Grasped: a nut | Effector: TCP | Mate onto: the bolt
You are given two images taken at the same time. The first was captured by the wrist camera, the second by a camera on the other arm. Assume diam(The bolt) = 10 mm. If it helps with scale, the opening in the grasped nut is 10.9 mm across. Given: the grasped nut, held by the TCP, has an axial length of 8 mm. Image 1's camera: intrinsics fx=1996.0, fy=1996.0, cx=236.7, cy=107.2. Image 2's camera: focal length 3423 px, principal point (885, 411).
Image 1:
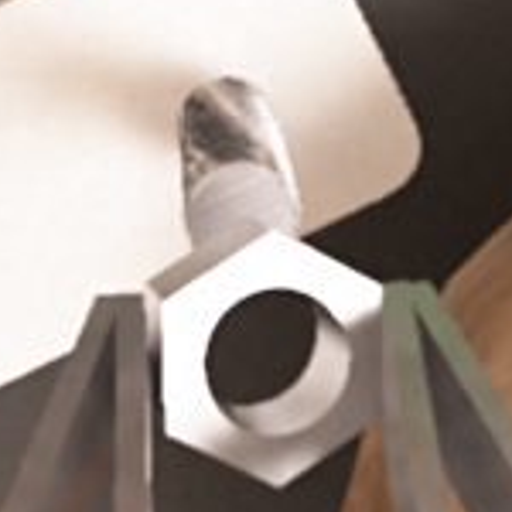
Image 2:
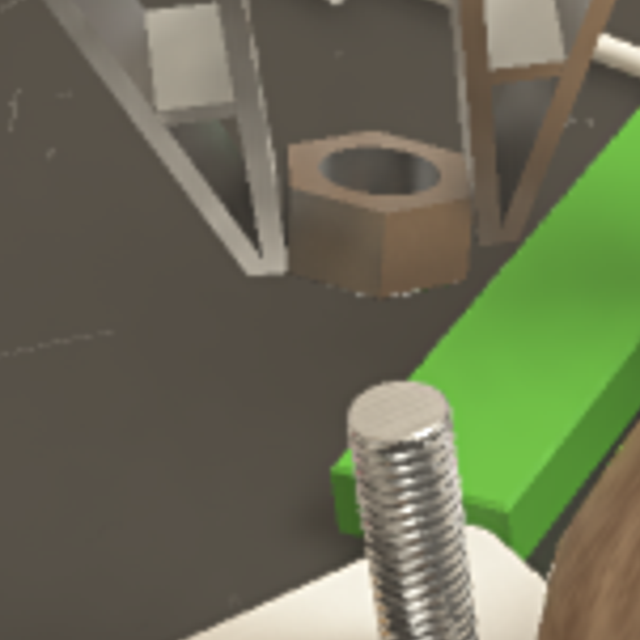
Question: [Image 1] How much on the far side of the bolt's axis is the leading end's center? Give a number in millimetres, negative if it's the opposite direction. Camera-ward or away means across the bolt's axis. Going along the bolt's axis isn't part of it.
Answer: 3.0
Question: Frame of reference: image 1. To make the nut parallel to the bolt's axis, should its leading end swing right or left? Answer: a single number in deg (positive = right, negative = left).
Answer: 12
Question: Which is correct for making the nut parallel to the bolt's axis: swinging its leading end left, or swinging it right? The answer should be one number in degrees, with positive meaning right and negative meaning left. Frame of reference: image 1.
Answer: 12
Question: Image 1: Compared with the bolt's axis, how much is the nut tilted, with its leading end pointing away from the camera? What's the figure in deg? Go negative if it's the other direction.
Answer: 7
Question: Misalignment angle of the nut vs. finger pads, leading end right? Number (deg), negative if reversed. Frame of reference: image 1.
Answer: -11
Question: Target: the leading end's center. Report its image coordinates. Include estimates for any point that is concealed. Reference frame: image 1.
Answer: (248, 335)
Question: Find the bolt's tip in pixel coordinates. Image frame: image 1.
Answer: (241, 220)
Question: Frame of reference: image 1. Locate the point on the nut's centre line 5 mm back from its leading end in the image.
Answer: (264, 349)
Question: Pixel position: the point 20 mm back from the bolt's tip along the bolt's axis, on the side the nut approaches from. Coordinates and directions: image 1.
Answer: (253, 300)
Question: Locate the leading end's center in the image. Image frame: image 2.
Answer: (373, 257)
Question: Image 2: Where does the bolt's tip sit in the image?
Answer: (398, 409)
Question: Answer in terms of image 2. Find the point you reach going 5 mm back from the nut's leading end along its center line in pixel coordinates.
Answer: (377, 206)
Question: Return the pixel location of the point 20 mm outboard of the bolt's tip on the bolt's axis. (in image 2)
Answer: (374, 232)
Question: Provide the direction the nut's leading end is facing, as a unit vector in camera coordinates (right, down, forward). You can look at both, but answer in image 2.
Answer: [-0.14, 0.89, 0.44]
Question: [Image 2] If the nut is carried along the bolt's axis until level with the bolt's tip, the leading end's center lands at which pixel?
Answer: (396, 428)
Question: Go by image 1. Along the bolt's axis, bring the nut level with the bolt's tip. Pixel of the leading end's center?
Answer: (237, 254)
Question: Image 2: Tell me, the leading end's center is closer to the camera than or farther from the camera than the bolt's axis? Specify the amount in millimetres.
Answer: closer, 3.0 mm
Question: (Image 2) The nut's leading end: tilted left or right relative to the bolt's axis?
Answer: left
